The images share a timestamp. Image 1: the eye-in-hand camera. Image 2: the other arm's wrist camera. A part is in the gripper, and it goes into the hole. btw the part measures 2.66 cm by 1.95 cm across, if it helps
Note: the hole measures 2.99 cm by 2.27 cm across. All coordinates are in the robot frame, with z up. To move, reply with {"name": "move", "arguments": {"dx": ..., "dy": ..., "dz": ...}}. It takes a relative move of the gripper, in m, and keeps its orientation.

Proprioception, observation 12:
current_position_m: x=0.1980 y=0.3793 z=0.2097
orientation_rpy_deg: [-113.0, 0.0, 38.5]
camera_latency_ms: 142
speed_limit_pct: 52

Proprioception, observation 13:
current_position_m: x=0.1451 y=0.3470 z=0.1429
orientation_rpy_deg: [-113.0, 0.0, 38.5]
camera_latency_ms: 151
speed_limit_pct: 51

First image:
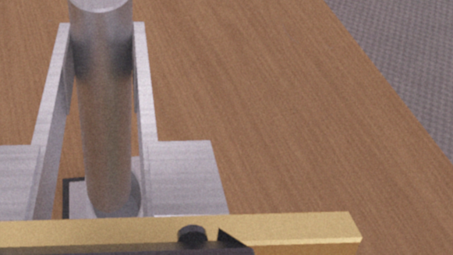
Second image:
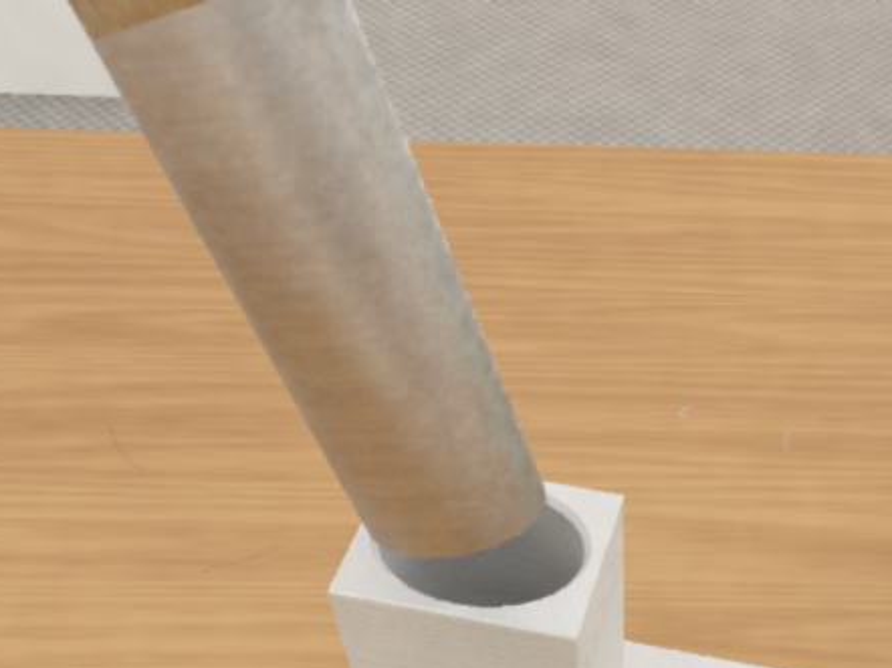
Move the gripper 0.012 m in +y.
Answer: {"name": "move", "arguments": {"dx": 0.0000, "dy": 0.0120, "dz": 0.0000}}
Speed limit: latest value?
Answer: 51%
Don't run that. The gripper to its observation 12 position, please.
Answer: {"name": "move", "arguments": {"dx": 0.0529, "dy": 0.0323, "dz": 0.0668}}
